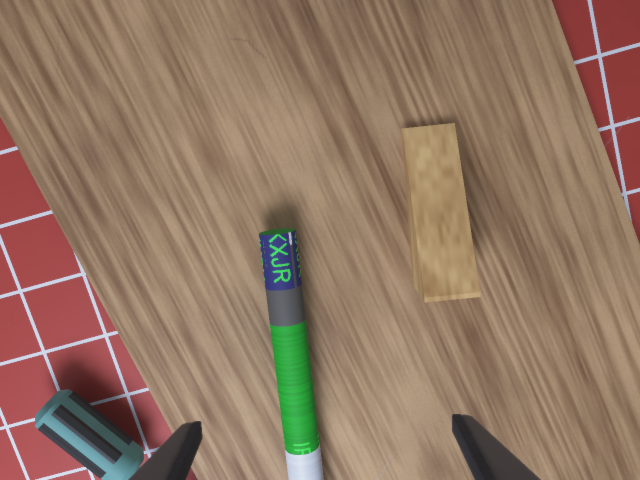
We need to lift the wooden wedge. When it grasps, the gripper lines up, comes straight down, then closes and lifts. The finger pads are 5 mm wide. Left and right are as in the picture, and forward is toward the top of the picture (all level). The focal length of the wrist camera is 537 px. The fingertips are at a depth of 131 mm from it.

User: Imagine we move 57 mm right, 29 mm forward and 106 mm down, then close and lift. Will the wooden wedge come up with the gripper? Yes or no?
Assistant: Yes

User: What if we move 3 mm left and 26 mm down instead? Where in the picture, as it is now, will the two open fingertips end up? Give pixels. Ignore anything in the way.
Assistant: (209, 383) and (418, 378)

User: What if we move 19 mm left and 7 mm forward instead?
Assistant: (121, 403) and (373, 396)

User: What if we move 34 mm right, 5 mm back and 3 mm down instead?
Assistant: (339, 439) and (580, 433)

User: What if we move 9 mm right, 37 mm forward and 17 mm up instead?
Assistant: (223, 304) and (526, 295)

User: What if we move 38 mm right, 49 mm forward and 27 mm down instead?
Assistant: (351, 216) and (570, 210)
